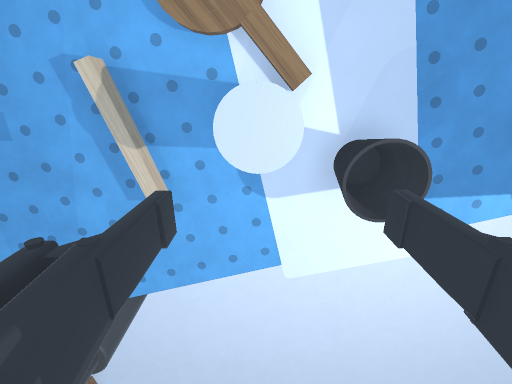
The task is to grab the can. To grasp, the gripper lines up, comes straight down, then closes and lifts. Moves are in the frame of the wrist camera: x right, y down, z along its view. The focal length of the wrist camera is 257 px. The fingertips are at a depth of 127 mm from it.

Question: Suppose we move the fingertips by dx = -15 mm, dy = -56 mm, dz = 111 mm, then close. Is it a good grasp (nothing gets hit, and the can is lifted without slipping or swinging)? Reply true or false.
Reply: true
